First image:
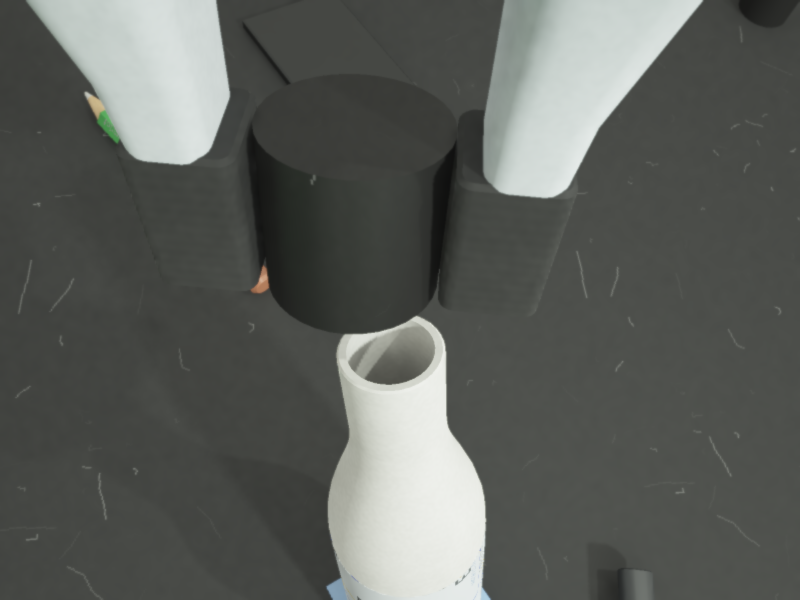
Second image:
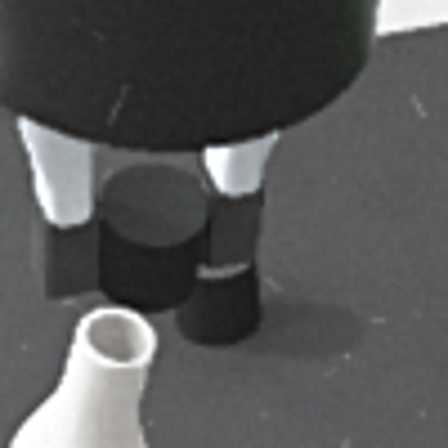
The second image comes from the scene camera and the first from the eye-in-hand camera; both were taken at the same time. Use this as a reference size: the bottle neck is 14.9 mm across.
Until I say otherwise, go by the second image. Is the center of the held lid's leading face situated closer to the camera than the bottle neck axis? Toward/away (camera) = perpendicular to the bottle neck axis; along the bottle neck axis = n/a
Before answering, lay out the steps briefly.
The second image: leading end at [145, 272], bottle neck at [117, 337]
The first image: leading end at [353, 274], bottle neck at [390, 349]
Let g be the gap along the axis, d the offset away from the second image's camera, and s the offset to the right in the second image
s ≈ 1.8 mm
In the second image it looks 13.1 mm out along the axis: 0.66 g + 0.75 d = 13.1
In the first image it looks 9.3 mm out along the axis: 0.66 g - 0.59 d + 0.46 s = 9.3
Solving: g = 15.9 mm, d = 3.5 mm
=> No
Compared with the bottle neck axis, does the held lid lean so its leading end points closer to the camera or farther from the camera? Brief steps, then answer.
Leading end at [145, 272]
20 mm back along its center line: [154, 204]
If it were straight, that would be at [165, 202]
The difference has a component of 5.2 px closer to the camera
At about 3.93 px/mm, that's 5.2 / 3.93 = 1.3 mm
Its tail end leans asin(1.3 / 20) = 4° that way, so its leading end points farther from the camera
=> Farther
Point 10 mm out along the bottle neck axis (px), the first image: [385, 297]
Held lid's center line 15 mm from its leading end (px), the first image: [355, 166]
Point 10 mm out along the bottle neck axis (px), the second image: [126, 303]
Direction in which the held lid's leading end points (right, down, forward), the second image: [-0.08, 0.65, 0.75]
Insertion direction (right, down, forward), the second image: [-0.18, 0.68, 0.71]
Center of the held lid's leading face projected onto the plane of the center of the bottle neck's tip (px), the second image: [129, 327]
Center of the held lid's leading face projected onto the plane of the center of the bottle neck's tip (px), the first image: [365, 361]
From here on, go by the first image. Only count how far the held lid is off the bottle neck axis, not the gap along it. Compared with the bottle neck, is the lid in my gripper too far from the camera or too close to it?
It's too close to the camera.
